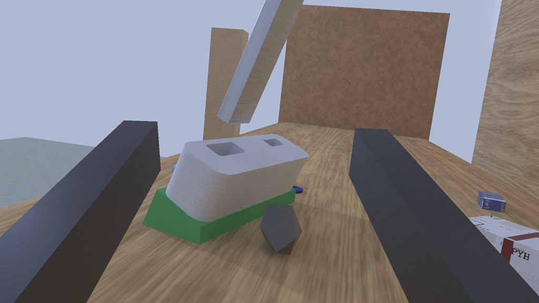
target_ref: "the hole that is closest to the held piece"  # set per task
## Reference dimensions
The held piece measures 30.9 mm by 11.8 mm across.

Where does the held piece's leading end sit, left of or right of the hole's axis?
Left
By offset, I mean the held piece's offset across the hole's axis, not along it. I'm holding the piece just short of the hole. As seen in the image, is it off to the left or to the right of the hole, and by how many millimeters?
To the left, 3.9 mm
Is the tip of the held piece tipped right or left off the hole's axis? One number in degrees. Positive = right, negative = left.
0
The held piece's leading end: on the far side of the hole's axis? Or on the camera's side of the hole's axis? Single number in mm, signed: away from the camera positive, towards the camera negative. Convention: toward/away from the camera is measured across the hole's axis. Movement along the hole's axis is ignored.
3.0
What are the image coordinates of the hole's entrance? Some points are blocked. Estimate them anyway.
[226, 148]
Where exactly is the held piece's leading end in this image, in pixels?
[233, 120]
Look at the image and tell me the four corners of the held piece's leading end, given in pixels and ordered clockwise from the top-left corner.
[217, 117], [238, 117], [248, 123], [228, 124]
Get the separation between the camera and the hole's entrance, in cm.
29.5 cm
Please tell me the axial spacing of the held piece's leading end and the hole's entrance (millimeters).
21.5 mm
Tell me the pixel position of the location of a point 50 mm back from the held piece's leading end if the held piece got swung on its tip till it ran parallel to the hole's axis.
[260, 58]
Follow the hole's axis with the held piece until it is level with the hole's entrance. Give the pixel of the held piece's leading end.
[222, 145]
